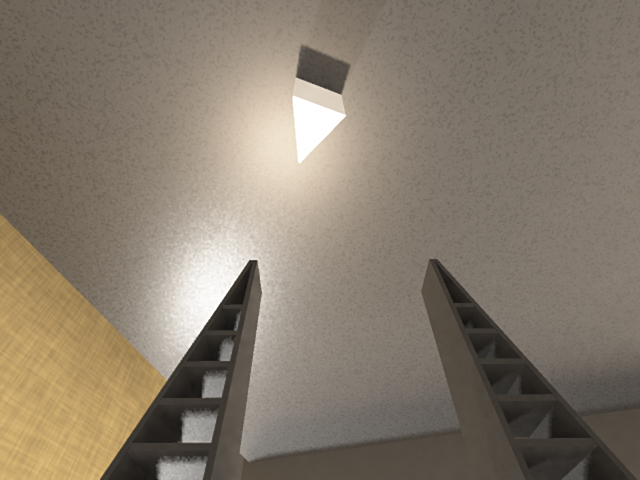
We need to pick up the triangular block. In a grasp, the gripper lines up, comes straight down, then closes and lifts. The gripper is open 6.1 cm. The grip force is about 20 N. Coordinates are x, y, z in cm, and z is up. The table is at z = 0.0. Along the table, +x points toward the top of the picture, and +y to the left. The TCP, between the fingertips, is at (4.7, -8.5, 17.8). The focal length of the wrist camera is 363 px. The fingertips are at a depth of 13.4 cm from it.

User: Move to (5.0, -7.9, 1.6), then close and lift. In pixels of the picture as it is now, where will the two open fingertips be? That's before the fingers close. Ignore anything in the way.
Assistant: (277, 116) and (362, 116)

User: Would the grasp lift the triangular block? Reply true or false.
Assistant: true
